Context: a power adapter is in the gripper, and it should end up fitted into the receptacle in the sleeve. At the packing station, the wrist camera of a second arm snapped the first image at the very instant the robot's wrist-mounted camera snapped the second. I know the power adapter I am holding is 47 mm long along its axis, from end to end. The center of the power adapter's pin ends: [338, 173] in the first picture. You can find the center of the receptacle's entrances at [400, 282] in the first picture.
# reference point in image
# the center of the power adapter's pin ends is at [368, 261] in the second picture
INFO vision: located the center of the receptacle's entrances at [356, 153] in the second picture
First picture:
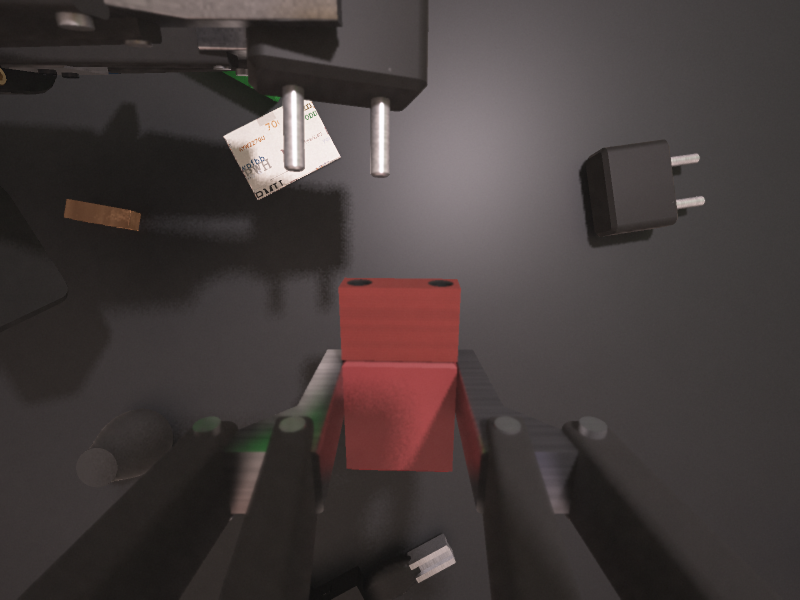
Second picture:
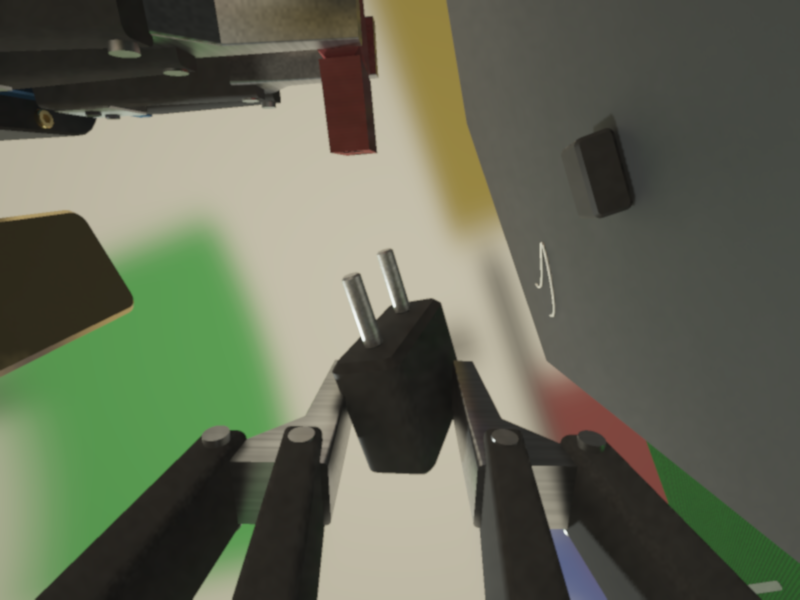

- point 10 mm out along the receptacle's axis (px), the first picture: [400, 240]
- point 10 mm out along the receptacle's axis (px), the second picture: [361, 194]
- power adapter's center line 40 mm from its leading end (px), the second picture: [416, 405]
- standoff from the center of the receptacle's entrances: 24.5 mm
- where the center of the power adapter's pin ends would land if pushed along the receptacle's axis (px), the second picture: [357, 150]
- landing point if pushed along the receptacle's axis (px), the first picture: [343, 280]
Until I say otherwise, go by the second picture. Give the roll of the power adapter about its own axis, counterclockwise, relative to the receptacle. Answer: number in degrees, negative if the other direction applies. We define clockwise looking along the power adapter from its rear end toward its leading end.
20.6
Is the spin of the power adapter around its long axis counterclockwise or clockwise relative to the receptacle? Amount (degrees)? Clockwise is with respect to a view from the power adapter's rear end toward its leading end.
counterclockwise, 20.6 degrees
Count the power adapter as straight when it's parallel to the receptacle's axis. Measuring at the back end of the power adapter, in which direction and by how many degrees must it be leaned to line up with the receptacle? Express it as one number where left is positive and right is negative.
+12.1°
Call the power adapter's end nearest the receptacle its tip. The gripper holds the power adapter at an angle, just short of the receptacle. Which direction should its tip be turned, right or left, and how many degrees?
Right, 12.1 degrees
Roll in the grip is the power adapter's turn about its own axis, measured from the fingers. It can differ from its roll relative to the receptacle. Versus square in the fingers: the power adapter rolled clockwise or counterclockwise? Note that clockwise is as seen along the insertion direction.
counterclockwise
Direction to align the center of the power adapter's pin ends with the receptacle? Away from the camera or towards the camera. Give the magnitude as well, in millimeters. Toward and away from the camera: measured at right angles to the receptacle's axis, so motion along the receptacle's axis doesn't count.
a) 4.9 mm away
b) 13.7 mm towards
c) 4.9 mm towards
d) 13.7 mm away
d
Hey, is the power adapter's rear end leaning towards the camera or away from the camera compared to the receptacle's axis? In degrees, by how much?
towards, 1.3 degrees
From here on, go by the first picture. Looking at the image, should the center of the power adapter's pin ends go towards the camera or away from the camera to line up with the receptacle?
towards
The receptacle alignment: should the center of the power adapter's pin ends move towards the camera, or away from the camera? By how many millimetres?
towards, 3.0 mm
